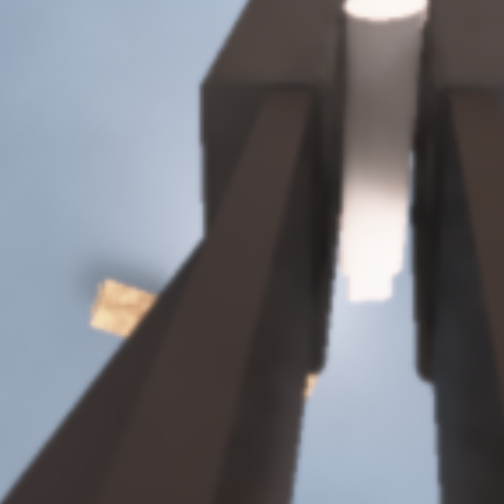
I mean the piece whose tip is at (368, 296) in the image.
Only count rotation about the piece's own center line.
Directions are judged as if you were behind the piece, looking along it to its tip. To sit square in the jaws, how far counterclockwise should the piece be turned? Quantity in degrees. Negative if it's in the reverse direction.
-9
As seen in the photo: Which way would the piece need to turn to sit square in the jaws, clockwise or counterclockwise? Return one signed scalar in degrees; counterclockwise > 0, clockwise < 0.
-9
